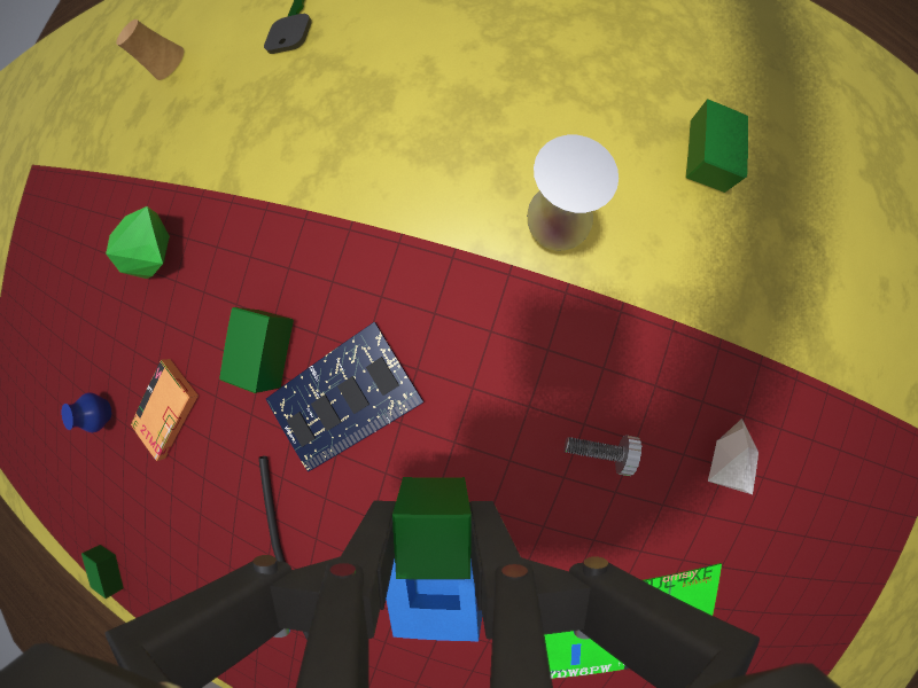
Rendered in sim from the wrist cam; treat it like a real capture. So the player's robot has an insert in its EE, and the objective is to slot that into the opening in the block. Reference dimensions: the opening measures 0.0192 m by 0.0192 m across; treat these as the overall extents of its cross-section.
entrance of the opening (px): (432, 589)
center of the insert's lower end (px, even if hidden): (434, 504)
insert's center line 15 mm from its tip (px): (433, 525)
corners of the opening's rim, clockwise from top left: (403, 566), (456, 568), (460, 610), (409, 608)
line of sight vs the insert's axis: 22°
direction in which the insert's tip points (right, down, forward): [-0.04, 0.00, 1.00]
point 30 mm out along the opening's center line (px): (414, 640)
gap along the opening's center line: 9.7 mm
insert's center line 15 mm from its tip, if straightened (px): (424, 525)
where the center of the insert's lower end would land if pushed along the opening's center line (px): (439, 493)
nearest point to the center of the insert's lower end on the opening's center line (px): (427, 604)

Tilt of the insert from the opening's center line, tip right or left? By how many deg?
9° left

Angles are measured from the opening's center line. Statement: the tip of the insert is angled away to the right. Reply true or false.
false

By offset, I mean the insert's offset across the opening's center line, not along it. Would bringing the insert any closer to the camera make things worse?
Yes

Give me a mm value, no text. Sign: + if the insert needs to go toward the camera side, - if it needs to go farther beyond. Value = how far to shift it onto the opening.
-38.0

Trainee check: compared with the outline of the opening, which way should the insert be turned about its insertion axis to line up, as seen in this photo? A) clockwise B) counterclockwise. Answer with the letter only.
B

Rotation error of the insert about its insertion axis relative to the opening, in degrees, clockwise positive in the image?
+4
